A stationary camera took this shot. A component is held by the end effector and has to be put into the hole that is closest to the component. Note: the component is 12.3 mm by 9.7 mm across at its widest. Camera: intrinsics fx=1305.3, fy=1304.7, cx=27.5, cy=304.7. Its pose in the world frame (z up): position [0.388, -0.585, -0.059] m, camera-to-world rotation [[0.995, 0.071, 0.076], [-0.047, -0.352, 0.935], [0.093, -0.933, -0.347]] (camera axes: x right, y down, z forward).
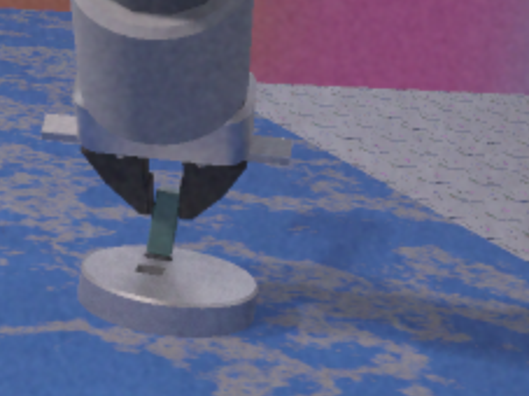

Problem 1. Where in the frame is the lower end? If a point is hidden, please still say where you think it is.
[158, 252]
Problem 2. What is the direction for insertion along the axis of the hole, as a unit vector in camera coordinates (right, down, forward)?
[-0.09, 0.93, 0.35]
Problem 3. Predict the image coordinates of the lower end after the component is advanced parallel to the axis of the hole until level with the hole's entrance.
[158, 257]
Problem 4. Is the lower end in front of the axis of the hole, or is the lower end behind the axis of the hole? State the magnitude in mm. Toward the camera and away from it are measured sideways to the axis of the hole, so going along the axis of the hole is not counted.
Can't tell exactly from this view: somewhere between 2 mm in front and 13 mm behind. I'd look again from closer, or from another side.
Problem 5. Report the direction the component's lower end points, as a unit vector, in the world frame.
[-0.04, 0.01, -1.00]
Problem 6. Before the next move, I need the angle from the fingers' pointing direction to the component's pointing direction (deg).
40
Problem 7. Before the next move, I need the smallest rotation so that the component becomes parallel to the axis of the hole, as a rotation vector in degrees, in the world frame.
[-1, -2, 0]
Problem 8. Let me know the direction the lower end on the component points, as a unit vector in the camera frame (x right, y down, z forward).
[-0.13, 0.93, 0.35]
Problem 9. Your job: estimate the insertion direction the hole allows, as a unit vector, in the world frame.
[0.00, 0.00, -1.00]
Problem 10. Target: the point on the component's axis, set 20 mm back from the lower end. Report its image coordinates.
[166, 211]
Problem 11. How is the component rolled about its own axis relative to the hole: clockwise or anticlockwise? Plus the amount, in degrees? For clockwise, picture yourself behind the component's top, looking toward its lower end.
Hard to tell from this view: probably between 19° clockwise and 21° anticlockwise. I'd look again from closer, or from another side.
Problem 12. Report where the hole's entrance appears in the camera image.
[157, 256]
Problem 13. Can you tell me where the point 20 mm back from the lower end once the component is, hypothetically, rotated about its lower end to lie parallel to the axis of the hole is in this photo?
[164, 211]
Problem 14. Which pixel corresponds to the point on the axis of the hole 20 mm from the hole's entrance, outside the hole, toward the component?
[163, 215]
